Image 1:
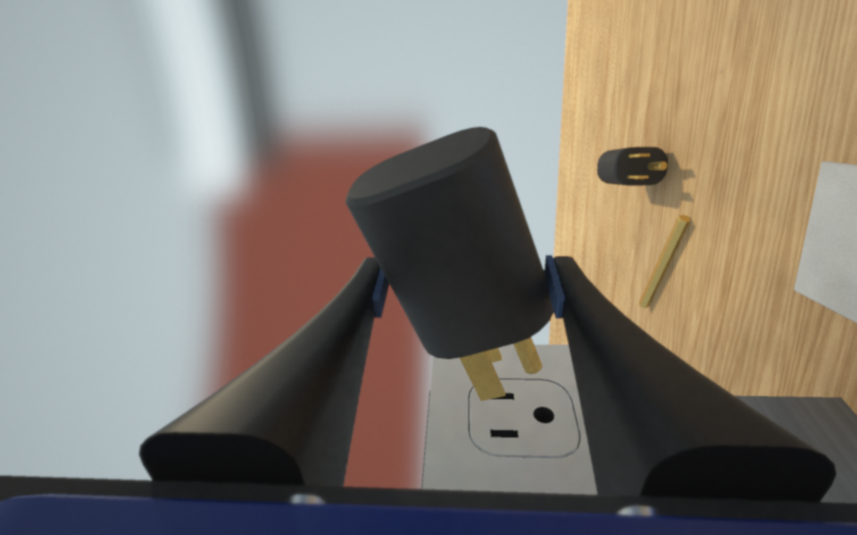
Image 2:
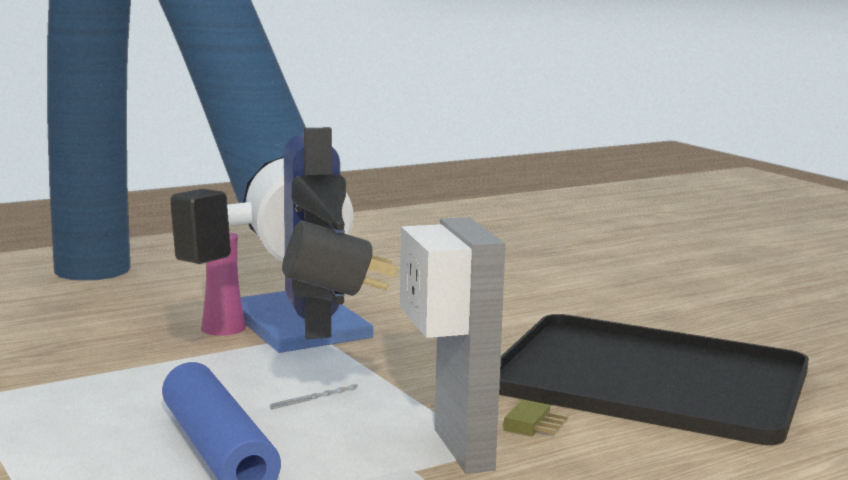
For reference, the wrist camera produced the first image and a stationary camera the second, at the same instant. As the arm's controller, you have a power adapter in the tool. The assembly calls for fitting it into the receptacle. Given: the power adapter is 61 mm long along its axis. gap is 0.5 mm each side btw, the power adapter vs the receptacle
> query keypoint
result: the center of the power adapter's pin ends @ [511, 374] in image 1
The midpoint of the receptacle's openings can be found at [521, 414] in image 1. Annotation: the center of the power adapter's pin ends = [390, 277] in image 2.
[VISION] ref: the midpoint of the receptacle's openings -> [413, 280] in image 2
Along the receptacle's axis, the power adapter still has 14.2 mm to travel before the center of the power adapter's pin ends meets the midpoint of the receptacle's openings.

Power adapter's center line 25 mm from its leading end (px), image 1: [478, 299]
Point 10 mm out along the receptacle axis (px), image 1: [524, 388]
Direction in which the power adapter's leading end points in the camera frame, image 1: [0.39, 0.80, 0.45]
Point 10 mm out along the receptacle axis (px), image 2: [396, 281]
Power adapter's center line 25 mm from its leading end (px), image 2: [350, 265]
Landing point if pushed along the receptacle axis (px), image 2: [414, 275]
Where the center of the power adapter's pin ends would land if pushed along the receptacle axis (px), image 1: [508, 411]

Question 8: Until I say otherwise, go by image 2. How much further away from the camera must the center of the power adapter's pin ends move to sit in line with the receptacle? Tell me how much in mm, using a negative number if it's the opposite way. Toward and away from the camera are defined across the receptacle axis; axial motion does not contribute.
2

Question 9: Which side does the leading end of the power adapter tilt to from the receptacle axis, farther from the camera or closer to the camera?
Farther

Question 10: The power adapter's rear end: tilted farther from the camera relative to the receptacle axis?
No

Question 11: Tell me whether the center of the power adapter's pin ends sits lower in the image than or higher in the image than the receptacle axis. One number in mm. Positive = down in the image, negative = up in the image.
-3

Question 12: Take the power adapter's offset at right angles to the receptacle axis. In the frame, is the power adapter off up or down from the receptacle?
up

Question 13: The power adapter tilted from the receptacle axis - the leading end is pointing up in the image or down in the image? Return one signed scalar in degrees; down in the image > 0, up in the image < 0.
19

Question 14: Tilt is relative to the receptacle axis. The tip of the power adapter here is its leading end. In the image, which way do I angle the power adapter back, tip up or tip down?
Tip up
